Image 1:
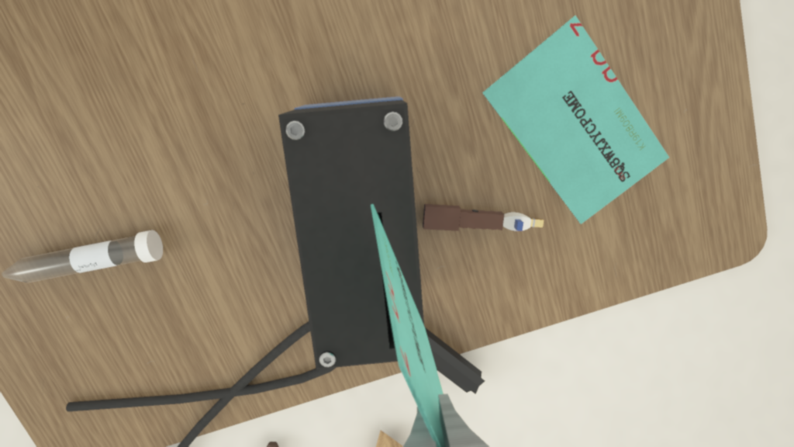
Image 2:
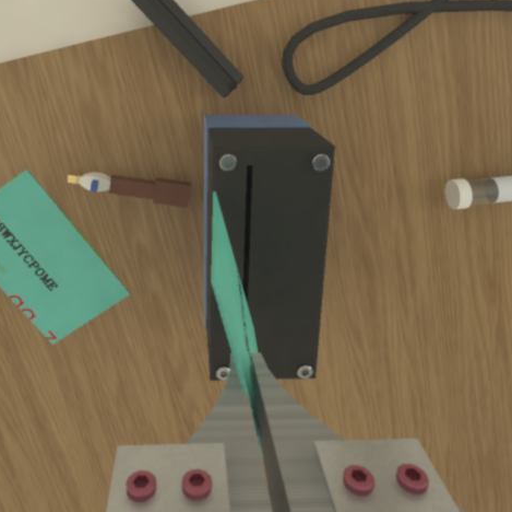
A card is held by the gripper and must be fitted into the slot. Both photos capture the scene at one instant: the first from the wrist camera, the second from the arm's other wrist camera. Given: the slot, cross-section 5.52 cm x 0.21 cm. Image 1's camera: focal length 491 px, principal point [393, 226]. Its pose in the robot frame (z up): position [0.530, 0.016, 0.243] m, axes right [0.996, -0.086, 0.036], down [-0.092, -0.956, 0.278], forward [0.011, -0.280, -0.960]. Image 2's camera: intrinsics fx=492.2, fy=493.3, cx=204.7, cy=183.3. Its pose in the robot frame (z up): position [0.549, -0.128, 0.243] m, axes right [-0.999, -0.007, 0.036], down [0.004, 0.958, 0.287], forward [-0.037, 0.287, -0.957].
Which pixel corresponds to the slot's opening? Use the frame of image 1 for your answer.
[385, 283]
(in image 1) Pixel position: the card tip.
[399, 269]
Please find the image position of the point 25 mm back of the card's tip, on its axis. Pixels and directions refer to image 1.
[408, 306]
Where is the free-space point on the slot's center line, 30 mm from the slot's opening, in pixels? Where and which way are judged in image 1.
[387, 320]
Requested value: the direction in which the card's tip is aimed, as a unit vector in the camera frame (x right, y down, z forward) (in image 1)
[-0.10, -0.38, 0.92]
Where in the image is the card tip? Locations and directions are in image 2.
[233, 261]
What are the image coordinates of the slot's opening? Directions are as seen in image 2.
[247, 236]
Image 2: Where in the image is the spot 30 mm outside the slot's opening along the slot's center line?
[258, 273]
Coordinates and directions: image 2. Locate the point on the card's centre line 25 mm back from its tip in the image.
[236, 287]
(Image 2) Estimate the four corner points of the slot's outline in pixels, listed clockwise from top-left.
[246, 166], [252, 166], [247, 301], [242, 301]
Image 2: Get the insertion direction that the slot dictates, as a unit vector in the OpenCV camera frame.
[-0.04, -0.29, 0.96]
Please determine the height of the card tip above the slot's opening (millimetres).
6
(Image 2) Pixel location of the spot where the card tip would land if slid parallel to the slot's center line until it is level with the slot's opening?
[232, 254]
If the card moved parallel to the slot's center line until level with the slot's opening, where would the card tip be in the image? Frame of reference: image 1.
[398, 263]
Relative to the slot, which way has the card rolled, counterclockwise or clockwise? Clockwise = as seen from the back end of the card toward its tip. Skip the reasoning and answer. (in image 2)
counterclockwise
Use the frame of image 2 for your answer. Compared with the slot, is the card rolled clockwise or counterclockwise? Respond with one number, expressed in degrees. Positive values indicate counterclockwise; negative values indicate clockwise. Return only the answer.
16
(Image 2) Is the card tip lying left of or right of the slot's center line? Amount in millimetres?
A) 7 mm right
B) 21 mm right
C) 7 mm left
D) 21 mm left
C
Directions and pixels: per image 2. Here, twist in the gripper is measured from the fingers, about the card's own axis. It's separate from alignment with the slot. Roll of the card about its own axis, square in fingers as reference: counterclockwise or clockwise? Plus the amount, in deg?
16° counterclockwise
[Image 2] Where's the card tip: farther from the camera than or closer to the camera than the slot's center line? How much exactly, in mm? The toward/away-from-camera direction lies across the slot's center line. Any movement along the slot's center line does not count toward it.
6 mm farther
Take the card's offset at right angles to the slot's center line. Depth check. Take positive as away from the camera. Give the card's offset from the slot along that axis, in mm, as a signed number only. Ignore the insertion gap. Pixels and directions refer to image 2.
+6
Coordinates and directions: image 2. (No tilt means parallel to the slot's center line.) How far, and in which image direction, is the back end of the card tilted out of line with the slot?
2° to the left
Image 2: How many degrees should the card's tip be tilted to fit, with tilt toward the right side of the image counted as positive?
-2°
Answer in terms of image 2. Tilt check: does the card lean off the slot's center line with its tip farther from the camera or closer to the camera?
farther
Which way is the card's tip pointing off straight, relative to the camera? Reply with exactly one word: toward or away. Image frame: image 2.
away
